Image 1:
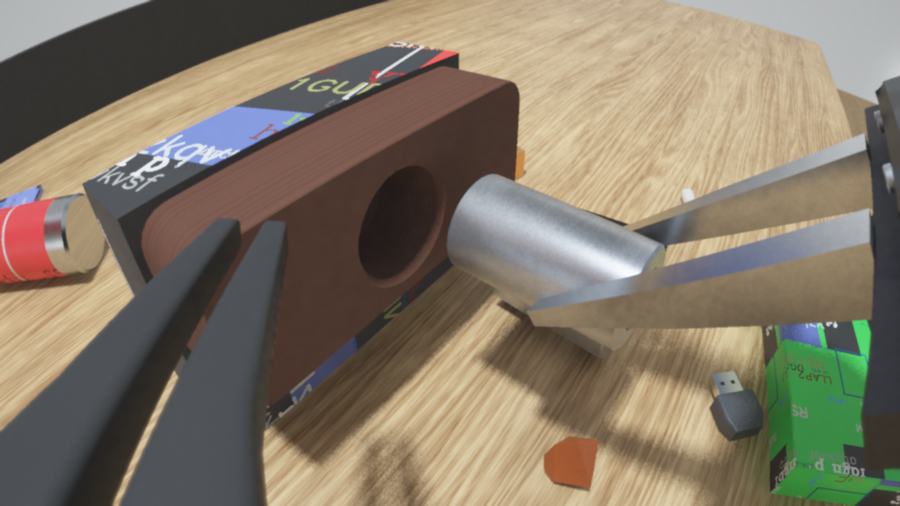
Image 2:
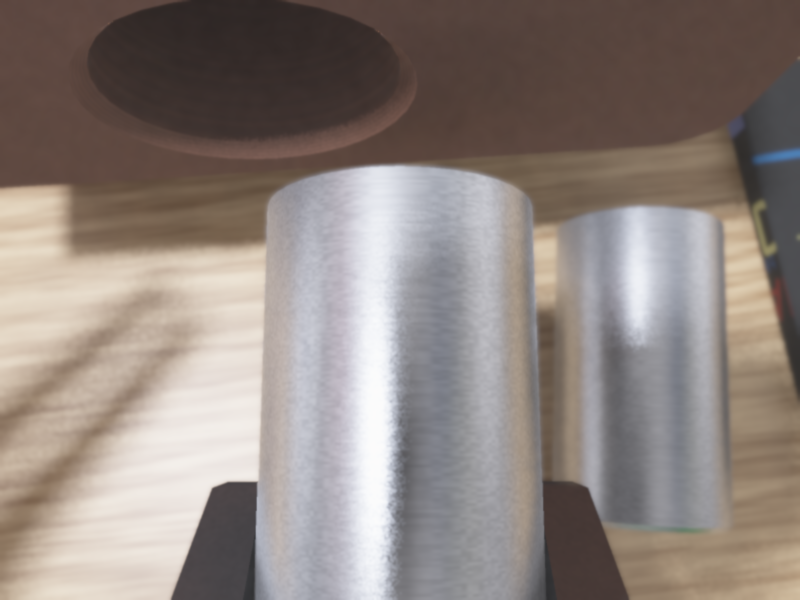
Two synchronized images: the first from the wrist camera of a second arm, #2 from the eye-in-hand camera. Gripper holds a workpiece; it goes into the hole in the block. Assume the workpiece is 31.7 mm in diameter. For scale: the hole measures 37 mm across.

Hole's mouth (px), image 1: [405, 225]
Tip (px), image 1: [479, 222]
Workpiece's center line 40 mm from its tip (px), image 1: [592, 275]
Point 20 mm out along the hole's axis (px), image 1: [459, 249]
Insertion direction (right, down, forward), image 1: [-0.80, -0.36, 0.47]
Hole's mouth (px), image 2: [250, 95]
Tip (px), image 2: [400, 213]
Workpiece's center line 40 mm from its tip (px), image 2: [400, 559]
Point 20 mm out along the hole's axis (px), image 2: [255, 254]
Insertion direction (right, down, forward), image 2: [-0.07, -0.98, 0.19]
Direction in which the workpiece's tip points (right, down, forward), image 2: [0.00, -0.98, 0.19]
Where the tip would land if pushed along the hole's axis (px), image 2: [391, 94]
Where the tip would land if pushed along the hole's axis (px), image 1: [440, 206]
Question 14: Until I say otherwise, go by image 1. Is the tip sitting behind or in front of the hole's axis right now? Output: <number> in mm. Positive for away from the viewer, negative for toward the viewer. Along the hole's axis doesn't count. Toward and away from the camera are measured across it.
14.2
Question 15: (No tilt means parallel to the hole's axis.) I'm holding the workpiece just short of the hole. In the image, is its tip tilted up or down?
Up
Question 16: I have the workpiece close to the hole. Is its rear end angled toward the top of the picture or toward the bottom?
Bottom
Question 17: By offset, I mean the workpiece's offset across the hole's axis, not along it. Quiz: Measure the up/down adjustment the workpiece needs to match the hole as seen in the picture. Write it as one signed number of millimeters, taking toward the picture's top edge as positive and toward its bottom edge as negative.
-9.9 mm
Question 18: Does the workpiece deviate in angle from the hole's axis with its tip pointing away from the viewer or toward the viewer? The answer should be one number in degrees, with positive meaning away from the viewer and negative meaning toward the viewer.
2.9
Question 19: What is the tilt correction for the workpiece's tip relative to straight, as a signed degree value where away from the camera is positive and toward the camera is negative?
-2.9°
